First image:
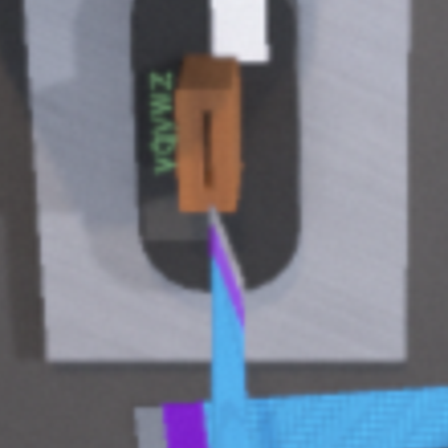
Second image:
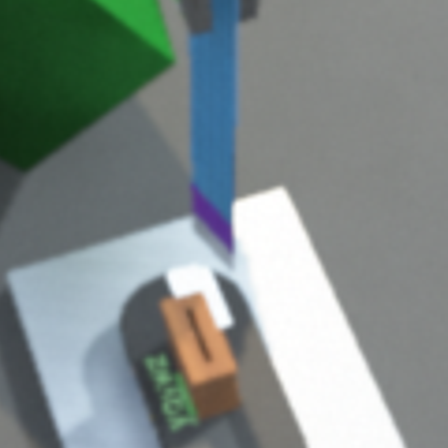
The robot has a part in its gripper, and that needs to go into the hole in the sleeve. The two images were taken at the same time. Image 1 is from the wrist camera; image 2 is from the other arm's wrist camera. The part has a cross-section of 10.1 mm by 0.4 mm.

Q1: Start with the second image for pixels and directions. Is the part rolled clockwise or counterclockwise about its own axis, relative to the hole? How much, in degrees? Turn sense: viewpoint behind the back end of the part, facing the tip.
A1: Counterclockwise, 17°
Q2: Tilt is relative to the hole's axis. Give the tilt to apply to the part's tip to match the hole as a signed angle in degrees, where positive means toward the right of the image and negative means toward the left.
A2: +5°
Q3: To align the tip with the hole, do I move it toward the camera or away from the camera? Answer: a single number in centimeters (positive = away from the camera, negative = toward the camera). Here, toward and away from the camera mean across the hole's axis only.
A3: 0.0
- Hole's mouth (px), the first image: [206, 151]
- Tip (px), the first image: [226, 242]
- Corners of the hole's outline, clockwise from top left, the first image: [200, 112], [208, 112], [211, 189], [203, 189]
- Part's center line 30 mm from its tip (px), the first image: [229, 415]
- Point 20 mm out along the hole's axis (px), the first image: [190, 239]
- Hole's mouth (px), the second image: [198, 335]
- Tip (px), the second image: [213, 250]
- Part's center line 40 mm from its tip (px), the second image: [212, 42]
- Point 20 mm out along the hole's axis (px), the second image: [185, 252]
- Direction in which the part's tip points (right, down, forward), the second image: [0.00, 0.56, 0.83]
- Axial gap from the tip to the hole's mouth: 1.9 cm
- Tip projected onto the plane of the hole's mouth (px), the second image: [223, 331]
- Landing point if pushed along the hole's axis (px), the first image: [238, 156]
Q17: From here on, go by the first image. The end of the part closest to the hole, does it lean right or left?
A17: It leans left.
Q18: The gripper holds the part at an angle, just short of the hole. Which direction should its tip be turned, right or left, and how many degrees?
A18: Right, 5 degrees
